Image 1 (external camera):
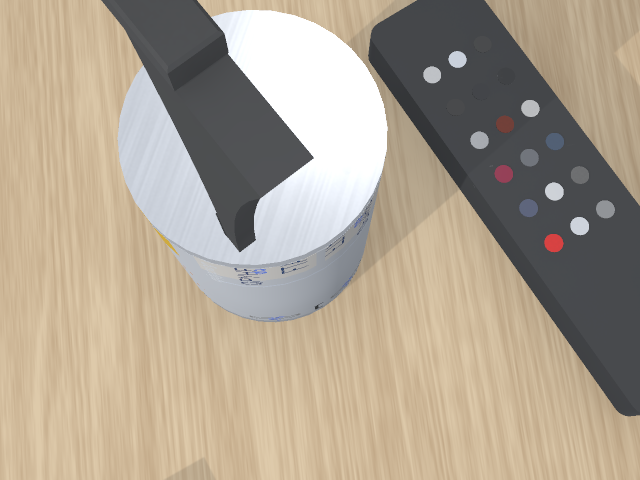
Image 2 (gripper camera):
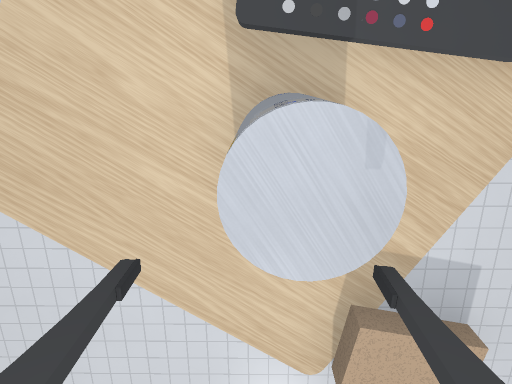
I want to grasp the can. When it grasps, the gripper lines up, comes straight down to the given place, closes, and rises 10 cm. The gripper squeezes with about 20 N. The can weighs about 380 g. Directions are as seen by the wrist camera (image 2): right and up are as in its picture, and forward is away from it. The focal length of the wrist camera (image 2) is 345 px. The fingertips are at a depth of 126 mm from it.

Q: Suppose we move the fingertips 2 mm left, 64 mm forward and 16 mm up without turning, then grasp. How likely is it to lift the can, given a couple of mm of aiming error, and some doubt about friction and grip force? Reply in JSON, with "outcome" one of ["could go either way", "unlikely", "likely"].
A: {"outcome": "unlikely"}

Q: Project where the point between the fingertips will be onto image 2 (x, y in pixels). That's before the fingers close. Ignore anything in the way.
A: (252, 213)

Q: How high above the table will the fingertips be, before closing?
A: 61 mm

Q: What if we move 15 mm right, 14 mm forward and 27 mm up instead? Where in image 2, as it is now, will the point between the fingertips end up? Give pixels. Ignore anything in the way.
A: (293, 193)

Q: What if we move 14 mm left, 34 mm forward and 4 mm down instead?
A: (226, 259)

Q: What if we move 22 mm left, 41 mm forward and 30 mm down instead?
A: (210, 309)

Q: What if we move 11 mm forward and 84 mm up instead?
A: (256, 51)

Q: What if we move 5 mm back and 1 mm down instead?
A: (256, 272)

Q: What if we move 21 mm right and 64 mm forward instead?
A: (294, 242)

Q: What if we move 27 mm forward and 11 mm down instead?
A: (256, 279)

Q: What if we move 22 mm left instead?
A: (197, 267)
